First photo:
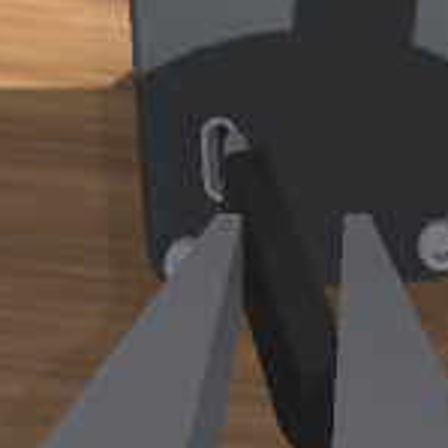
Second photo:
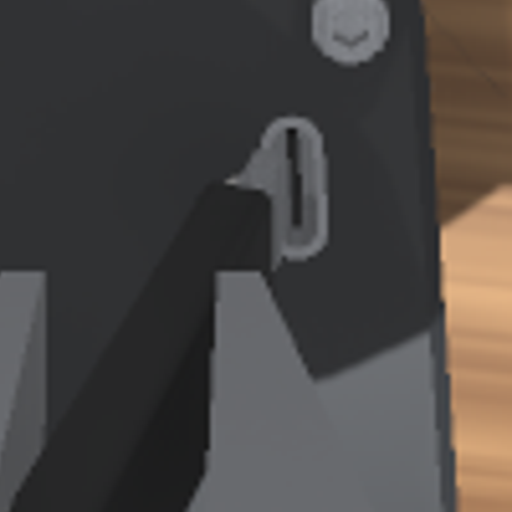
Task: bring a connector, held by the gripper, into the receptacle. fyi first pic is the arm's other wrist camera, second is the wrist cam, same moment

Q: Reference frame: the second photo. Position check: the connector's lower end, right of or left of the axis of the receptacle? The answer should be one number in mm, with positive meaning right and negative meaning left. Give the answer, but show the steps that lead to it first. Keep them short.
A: Tip at (268, 203), receptacle at (294, 187)
Gap along the axis ≈ 1.8 mm
Pushed straight in, it lands at (268, 190)
Its miss has a component of 26.4 px left
Scale that way ≈ 13.84 px/mm
Offset = 26.4 / 13.84 = 1.9 mm
Answer: -1.9
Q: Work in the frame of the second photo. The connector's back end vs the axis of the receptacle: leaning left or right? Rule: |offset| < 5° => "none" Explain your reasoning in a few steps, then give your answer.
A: Tip at (268, 203)
30 mm back along its center line: (118, 481)
If it were straight, that would be at (269, 484)
The difference has a component of 151.9 px left
At about 17.85 px/mm, that's 151.9 / 17.85 = 8.5 mm
Its back end leans asin(8.5 / 30) = 16° that way, so its tip points right
Answer: Left
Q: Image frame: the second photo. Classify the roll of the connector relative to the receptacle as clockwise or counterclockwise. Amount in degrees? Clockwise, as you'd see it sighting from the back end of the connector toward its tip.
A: 4° clockwise
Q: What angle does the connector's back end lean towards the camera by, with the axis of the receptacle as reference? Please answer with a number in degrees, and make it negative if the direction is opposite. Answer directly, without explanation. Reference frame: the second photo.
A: -1
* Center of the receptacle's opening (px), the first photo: (220, 159)
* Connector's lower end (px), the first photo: (234, 164)
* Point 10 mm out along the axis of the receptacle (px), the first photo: (208, 203)
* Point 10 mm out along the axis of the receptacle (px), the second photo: (297, 263)
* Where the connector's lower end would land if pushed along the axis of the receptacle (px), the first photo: (236, 157)
